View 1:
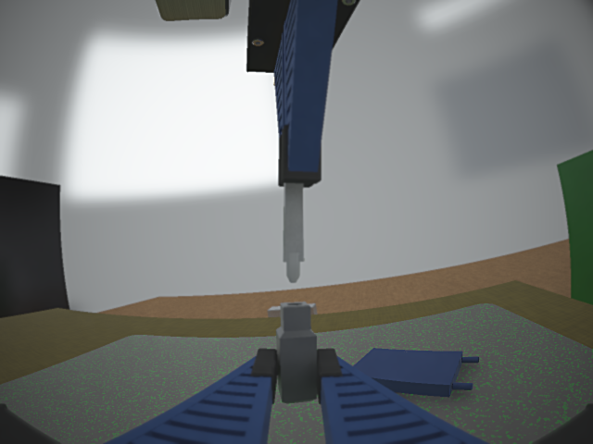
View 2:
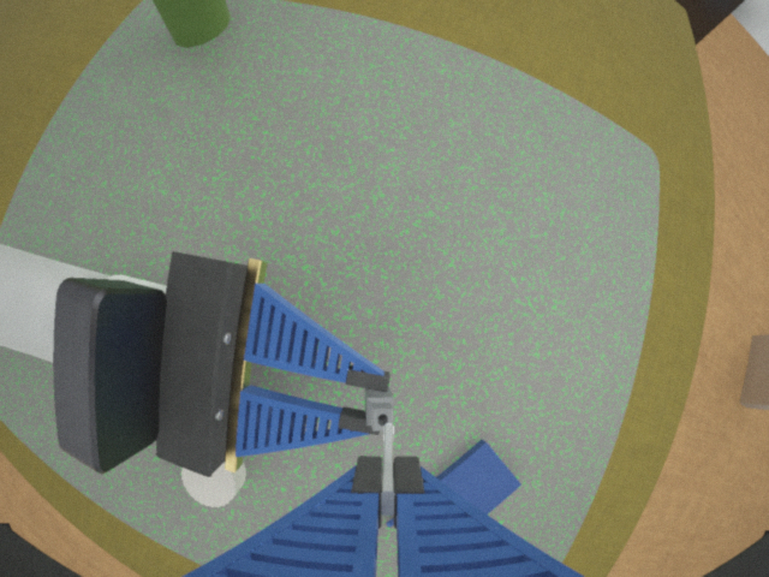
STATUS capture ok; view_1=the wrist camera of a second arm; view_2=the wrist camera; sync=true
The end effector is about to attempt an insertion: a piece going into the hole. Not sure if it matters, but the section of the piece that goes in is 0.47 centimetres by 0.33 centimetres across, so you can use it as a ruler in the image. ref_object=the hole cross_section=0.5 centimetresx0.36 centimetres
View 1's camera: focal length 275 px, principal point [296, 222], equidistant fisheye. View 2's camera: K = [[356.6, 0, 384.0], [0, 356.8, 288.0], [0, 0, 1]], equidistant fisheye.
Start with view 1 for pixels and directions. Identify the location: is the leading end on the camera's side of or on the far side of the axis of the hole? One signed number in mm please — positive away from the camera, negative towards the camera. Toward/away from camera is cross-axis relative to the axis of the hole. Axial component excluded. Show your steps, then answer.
View 1: leading end at [293, 282], hole at [294, 304]
View 2: leading end at [388, 426], hole at [382, 420]
Let g be the gap along the axis, d the offset away from view 1's camera, and s the offset to the right in view 1
s ≈ -0.4 mm
In view 1 it looks 7.2 mm out along the axis: 0.98 g + 0.19 d = 7.2
In view 2 it looks 1.4 mm across the axis (right is positive): 0.92 d - 0.4 s = 1.4
Solving: g = 7.1 mm, d = 1.3 mm
Answer: +1.3
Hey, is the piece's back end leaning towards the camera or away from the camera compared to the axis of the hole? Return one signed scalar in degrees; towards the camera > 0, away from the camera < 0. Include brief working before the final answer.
If it were straight, the piece would be seen about 84° from end-on
It's seen about 78° from end-on
Its back end leans 84 - 78 = 6° towards the camera, so its leading end points away from the camera
Answer: +6
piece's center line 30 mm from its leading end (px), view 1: [293, 190]
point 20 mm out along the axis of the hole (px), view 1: [293, 242]
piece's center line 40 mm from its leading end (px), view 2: [388, 484]
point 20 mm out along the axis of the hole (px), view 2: [388, 441]
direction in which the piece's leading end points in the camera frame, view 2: [0.01, 0.01, 1.00]
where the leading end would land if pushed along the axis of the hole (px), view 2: [386, 419]
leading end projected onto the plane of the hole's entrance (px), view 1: [293, 303]
